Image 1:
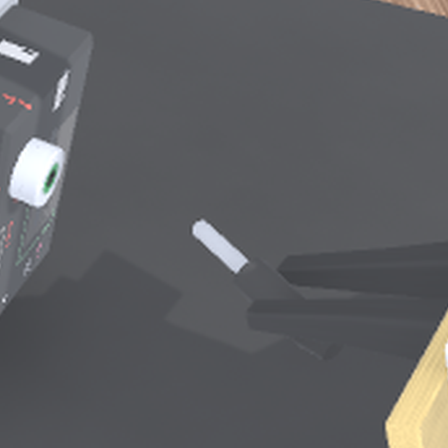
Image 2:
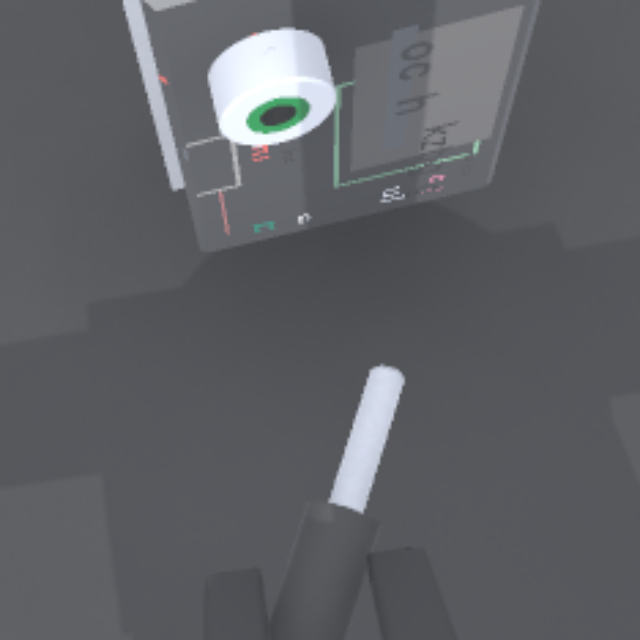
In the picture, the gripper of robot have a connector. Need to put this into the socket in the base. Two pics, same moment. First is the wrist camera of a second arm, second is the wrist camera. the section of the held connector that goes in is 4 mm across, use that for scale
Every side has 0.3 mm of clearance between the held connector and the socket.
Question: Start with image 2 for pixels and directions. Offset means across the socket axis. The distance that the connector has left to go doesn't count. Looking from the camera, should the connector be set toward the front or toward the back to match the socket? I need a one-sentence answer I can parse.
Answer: It should be set toward the front.
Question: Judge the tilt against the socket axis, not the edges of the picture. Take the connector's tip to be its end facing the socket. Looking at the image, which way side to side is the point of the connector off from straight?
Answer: Right
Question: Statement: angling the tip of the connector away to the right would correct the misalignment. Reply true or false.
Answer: false
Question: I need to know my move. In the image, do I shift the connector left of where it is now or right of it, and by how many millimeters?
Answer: Left of it, 5.3 mm
